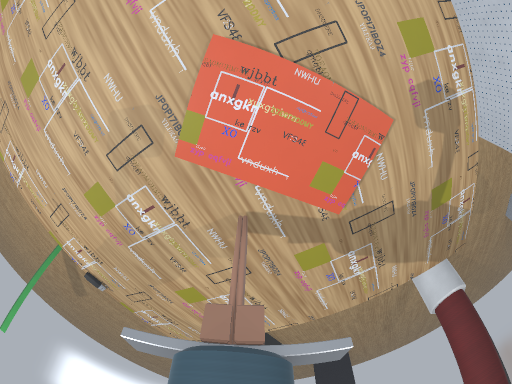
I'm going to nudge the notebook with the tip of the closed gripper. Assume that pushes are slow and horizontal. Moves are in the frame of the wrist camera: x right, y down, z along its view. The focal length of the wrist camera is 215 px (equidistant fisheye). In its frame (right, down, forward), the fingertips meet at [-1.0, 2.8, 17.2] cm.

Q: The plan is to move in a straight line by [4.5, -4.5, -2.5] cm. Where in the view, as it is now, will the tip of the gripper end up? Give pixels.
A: [306, 167]

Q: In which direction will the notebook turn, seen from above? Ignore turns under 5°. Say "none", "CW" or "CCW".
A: CCW
